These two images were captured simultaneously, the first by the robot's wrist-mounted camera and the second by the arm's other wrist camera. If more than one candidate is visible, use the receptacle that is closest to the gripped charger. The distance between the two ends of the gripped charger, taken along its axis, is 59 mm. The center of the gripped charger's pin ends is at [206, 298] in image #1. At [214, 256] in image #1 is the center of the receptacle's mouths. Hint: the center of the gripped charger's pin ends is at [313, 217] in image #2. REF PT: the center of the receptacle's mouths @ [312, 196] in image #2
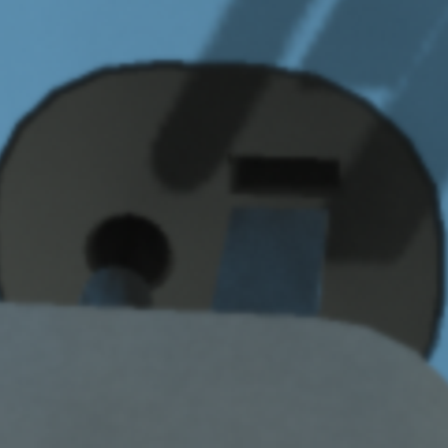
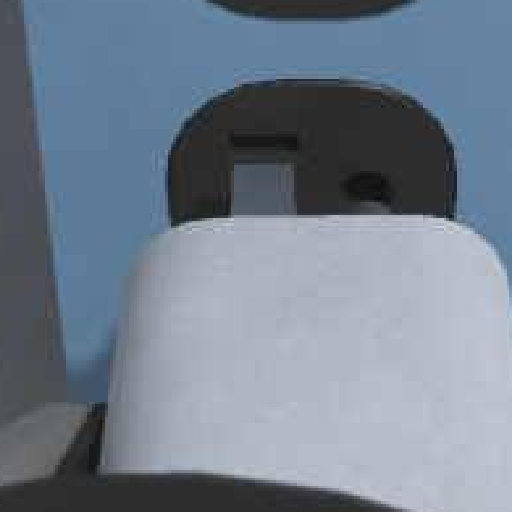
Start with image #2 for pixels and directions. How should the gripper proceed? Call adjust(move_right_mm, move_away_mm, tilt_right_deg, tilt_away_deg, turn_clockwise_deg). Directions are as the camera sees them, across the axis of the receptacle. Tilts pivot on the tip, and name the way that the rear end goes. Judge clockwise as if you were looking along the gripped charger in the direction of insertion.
adjust(0.0, 0.1, 0, 0, 0)
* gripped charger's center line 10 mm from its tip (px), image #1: [183, 404]
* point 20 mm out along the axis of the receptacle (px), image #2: [315, 308]
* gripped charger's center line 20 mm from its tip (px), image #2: [317, 334]
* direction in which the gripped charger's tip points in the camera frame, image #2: [-0.07, -0.57, 0.82]
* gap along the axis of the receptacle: 4.2 mm
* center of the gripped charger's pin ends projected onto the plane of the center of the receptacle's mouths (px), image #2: [312, 195]
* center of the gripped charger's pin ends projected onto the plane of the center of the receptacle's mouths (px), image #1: [214, 258]
